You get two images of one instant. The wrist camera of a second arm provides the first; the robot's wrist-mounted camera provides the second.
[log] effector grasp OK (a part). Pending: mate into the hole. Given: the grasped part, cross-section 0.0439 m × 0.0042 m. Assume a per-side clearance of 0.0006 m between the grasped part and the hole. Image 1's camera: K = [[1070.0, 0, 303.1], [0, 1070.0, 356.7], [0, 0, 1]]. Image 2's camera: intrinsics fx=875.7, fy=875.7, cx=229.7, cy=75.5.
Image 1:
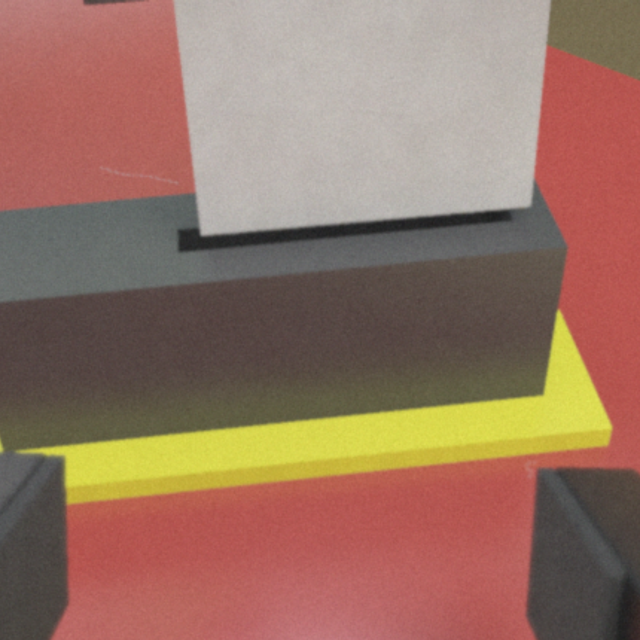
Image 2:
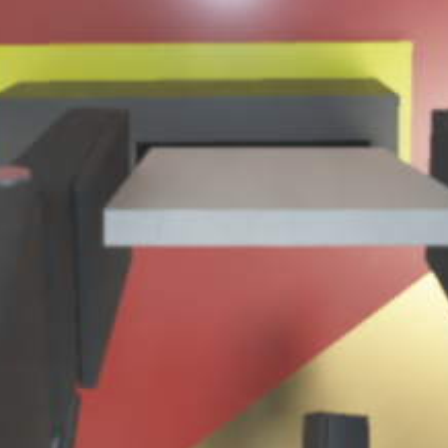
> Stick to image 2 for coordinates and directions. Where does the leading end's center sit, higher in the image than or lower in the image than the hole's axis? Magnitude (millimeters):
0 mm

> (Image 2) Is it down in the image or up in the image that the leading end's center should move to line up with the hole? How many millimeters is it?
0 mm

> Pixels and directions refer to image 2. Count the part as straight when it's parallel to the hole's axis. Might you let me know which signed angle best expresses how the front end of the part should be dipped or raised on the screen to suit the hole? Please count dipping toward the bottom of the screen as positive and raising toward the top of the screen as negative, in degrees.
-5°

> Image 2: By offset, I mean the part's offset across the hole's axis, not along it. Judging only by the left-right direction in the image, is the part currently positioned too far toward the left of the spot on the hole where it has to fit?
No

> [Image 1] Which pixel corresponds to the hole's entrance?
(344, 225)

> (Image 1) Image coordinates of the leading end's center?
(365, 214)

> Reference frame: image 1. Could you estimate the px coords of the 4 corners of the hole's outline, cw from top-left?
(177, 229), (503, 198), (513, 220), (178, 252)

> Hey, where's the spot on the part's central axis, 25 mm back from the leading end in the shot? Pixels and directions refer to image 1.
(363, 31)

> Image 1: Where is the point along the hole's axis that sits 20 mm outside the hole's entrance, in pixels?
(342, 91)

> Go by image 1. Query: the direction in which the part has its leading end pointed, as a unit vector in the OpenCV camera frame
[0.04, 0.79, 0.61]

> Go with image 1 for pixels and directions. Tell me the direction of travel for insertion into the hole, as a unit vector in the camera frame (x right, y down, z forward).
[0.04, 0.74, 0.68]

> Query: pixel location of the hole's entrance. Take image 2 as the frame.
(253, 154)

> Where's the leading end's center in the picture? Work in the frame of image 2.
(267, 158)

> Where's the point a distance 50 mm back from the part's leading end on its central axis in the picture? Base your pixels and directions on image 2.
(284, 205)

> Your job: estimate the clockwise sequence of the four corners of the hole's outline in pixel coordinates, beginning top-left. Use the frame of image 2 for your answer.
(135, 142), (370, 139), (370, 166), (136, 169)

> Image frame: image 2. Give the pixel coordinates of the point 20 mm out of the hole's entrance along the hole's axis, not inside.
(256, 179)

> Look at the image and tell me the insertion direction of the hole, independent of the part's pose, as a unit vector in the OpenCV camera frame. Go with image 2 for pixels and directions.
[0.00, -0.12, 0.99]

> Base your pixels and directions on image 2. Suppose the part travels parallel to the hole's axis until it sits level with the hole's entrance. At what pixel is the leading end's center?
(267, 156)

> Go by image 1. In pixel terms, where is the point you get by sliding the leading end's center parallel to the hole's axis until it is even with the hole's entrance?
(365, 225)
